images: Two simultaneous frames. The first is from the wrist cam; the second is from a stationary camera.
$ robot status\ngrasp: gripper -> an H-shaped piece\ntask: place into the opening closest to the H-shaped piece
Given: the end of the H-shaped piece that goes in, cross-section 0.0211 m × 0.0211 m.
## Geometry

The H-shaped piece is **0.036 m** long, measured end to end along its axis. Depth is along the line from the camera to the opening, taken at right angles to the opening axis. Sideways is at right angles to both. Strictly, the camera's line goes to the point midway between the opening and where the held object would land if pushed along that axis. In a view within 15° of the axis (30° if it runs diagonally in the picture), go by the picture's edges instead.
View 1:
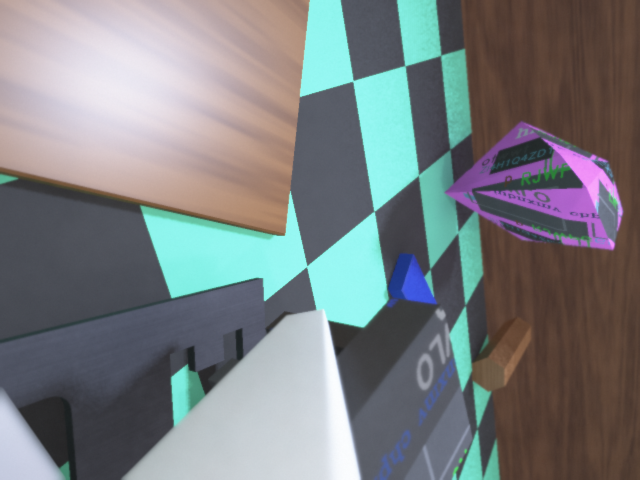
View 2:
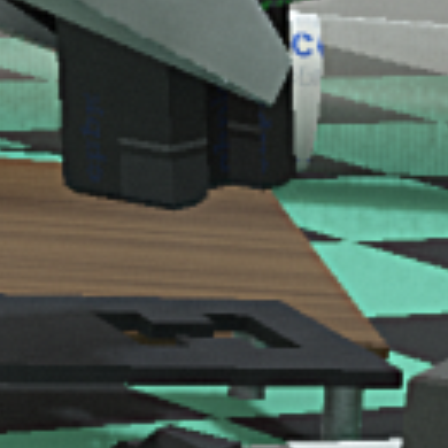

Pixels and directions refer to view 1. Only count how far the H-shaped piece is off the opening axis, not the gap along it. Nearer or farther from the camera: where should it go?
farther
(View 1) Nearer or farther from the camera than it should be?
nearer
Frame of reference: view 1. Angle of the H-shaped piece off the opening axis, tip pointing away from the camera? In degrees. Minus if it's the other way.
7
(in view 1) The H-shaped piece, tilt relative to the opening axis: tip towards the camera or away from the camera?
Away
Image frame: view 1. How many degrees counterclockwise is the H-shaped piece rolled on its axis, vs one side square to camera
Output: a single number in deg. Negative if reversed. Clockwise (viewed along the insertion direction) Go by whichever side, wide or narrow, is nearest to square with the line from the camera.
-35
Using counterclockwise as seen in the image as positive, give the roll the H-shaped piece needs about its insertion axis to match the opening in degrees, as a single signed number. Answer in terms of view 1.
-23
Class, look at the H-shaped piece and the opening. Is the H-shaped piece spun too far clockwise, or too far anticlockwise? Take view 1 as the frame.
anticlockwise
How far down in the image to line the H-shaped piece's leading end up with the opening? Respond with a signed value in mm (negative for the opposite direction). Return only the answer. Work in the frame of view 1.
3.3
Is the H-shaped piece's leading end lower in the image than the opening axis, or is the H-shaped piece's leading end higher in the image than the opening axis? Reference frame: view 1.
Higher
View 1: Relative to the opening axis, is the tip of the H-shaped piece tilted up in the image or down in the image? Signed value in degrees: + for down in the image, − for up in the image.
-4
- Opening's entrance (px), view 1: (211,386)
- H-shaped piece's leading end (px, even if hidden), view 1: (263,383)
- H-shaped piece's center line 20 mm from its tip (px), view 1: (340,411)
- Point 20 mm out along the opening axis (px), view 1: (281,406)
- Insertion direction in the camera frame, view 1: [-0.84, -0.03, 0.55]
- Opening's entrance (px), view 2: (195,329)
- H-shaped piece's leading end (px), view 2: (180,189)
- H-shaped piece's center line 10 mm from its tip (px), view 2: (177,113)
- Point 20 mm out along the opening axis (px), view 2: (210,174)
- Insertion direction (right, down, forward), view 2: [-0.10, 0.99, 0.06]
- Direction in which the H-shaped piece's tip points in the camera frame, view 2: [0.03, 0.99, 0.12]
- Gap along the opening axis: 17.1 mm
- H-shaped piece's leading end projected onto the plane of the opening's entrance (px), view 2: (167,321)
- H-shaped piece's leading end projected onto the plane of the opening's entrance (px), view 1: (203,368)
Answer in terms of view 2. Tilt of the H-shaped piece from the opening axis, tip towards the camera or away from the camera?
Away
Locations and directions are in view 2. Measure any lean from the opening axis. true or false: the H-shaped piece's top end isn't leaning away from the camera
true
